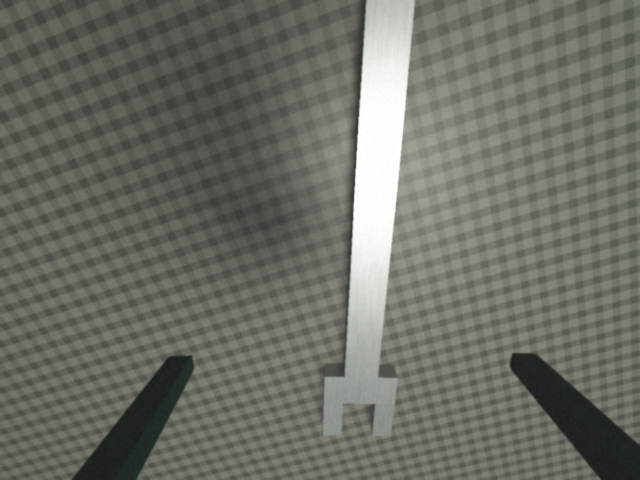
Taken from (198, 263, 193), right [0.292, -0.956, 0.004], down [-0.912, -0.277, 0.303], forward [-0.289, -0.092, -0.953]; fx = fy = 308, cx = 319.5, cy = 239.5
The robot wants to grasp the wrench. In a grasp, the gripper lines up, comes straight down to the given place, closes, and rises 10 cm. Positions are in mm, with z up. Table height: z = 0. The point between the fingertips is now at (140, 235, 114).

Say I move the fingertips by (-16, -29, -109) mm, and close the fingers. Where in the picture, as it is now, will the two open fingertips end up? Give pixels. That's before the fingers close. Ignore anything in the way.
(295, 279) and (441, 279)

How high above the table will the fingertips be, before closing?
5 mm

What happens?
It's held firmly, and lifts cleanly.

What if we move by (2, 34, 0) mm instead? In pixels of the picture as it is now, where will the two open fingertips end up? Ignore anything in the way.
(78, 328) and (409, 326)

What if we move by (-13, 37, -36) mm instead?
(133, 305) and (365, 304)
